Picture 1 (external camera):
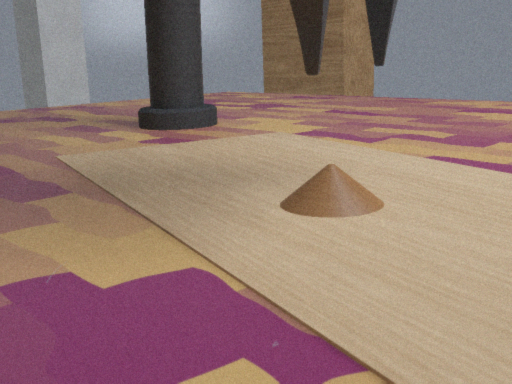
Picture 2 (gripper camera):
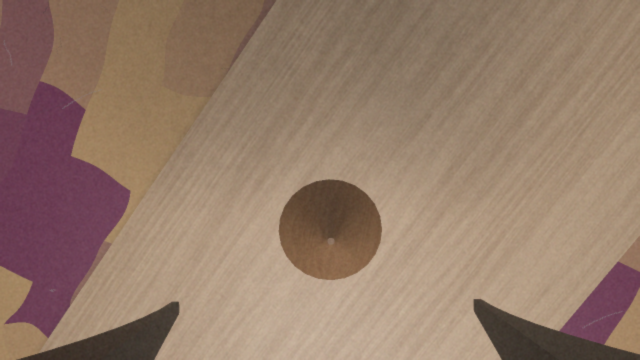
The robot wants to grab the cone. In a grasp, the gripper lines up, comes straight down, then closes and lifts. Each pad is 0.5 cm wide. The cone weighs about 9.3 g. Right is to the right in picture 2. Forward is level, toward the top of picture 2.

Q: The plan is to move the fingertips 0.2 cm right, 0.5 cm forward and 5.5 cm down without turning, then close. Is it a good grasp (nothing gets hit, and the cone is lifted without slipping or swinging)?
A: No

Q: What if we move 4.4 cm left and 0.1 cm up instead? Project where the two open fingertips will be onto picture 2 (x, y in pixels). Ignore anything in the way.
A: (57, 307) and (351, 304)

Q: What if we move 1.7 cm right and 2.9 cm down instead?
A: (240, 279) and (490, 276)
